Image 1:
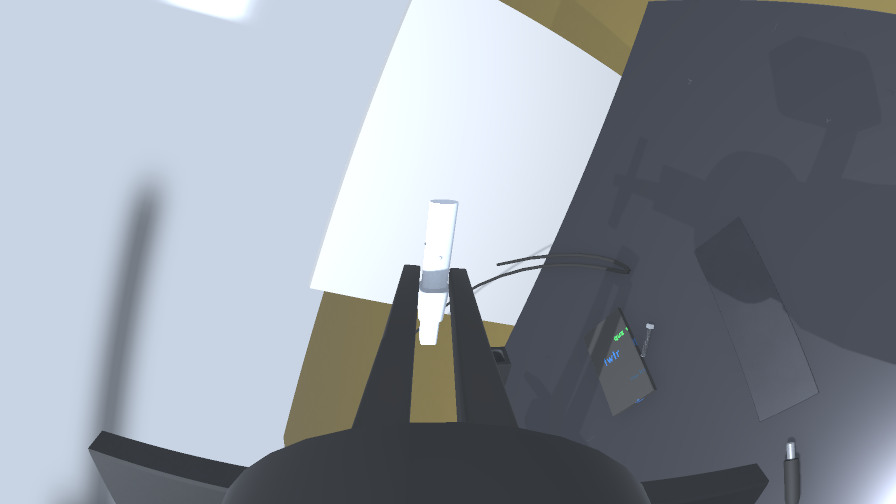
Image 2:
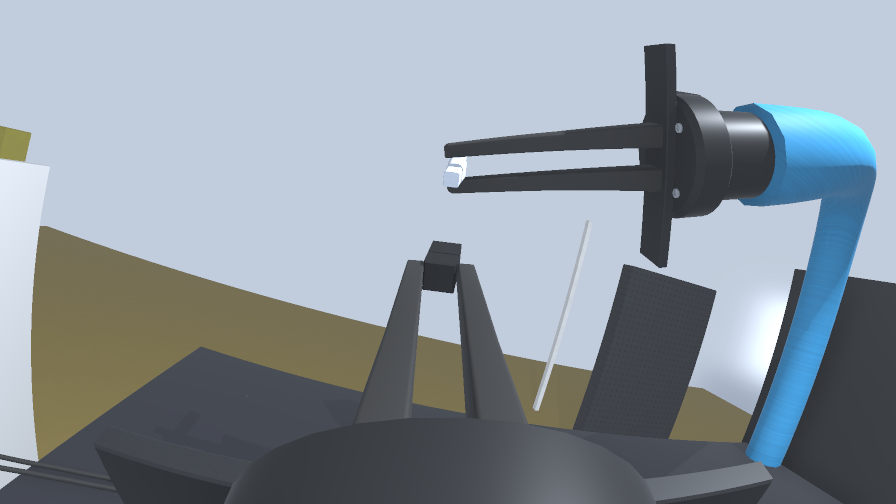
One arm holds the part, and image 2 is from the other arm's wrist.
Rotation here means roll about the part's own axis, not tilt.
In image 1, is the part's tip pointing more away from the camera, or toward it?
away
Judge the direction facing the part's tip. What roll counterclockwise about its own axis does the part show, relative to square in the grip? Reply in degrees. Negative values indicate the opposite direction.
-10
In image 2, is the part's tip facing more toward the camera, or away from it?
toward
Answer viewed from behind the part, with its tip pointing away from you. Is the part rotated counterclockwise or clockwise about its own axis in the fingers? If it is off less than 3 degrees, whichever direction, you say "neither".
counterclockwise
